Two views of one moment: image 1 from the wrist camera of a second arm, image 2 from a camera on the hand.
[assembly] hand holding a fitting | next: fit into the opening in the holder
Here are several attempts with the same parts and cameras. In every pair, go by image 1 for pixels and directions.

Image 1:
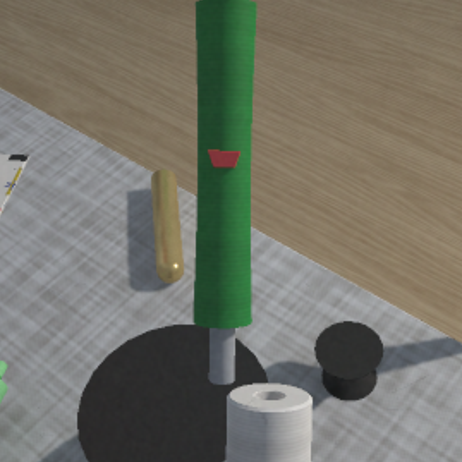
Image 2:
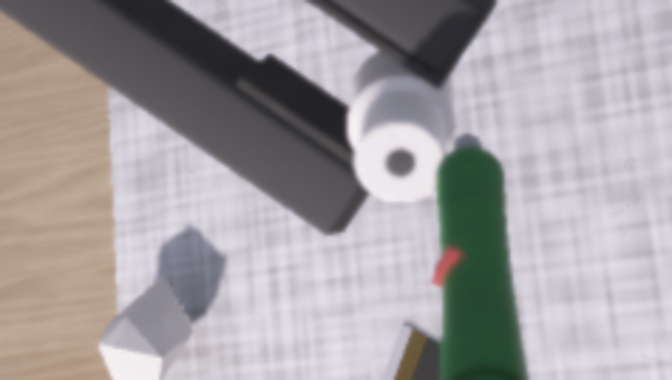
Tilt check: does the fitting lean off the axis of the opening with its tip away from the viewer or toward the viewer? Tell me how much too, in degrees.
0 deg

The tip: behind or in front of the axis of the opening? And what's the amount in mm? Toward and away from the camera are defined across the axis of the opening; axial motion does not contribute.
behind, 5.8 mm

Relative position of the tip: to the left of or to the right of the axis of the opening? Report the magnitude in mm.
left, 6.8 mm

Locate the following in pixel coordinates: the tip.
x=221, y=380

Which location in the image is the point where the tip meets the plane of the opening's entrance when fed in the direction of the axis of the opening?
x=221, y=381

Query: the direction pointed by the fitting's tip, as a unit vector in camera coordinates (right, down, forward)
[-0.01, 0.99, 0.10]

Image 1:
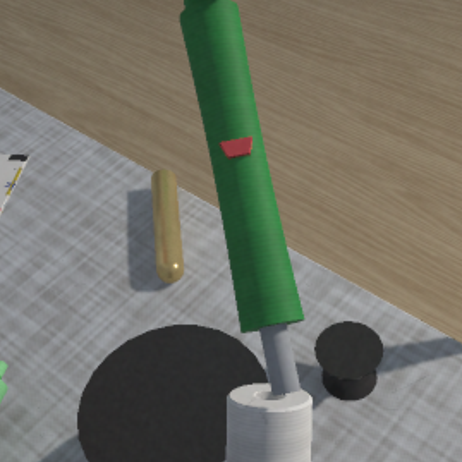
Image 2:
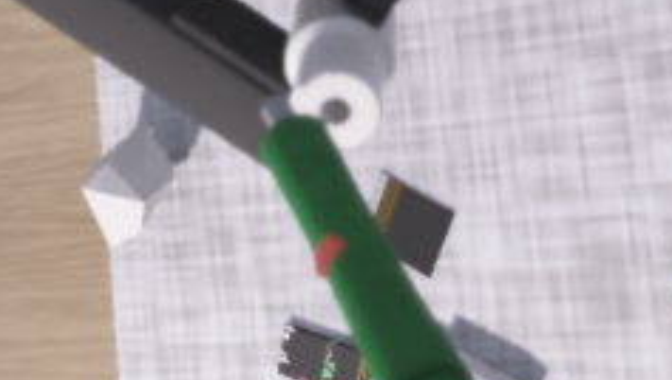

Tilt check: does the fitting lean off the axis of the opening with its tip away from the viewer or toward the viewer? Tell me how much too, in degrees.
toward, 17 deg

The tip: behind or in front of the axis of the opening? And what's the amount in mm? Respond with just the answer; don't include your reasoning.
in front, 7.2 mm

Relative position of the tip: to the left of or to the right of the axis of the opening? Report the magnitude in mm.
right, 2.3 mm

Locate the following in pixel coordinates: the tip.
x=286, y=393

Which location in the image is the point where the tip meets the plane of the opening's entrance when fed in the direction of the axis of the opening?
x=286, y=413

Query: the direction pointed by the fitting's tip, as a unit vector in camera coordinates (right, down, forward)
[0.19, 0.96, -0.19]

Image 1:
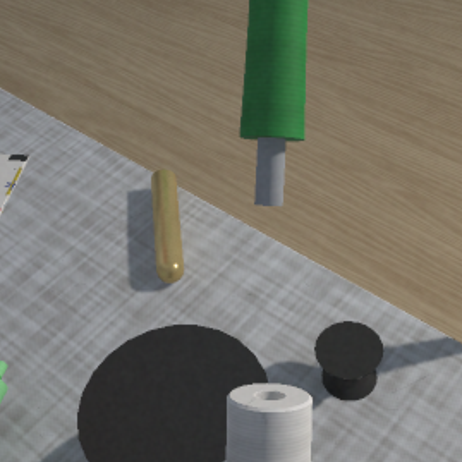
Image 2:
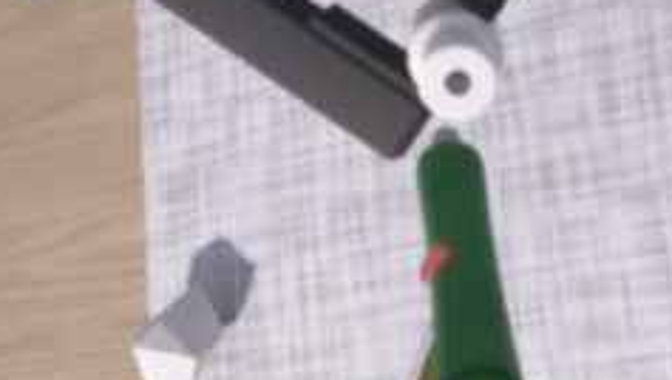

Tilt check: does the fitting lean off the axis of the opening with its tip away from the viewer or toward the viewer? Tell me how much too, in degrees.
toward, 4 deg

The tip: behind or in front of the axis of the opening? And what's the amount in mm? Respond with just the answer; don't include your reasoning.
in front, 3.3 mm

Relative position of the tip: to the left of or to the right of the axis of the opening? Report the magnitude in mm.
left, 0.6 mm

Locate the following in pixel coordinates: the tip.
x=268, y=205

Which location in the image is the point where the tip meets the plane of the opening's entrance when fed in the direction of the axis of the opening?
x=265, y=402

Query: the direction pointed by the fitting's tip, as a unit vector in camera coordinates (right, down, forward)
[-0.05, 1.00, 0.03]

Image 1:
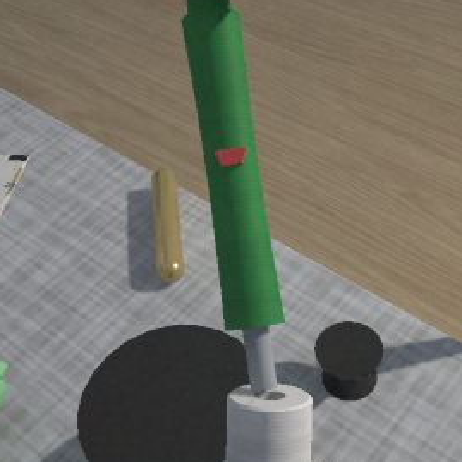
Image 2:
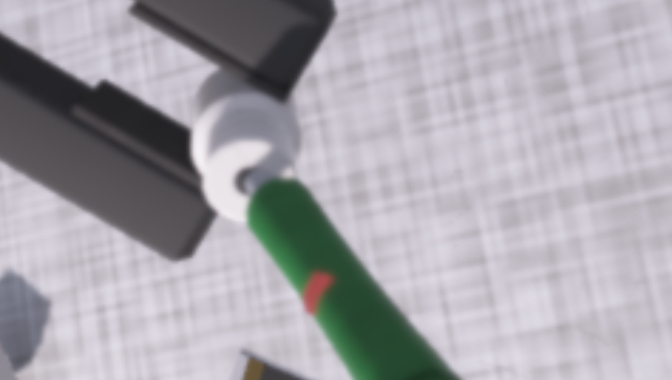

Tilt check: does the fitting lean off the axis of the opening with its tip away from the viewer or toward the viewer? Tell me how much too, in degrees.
toward, 11 deg

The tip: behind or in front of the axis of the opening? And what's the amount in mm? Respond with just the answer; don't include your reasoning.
behind, 0.8 mm

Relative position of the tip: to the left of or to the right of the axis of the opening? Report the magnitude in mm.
left, 0.8 mm

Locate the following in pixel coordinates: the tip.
x=264, y=389

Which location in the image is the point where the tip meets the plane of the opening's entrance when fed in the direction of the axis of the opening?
x=264, y=393

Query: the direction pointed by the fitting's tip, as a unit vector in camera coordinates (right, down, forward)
[0.14, 0.99, -0.09]
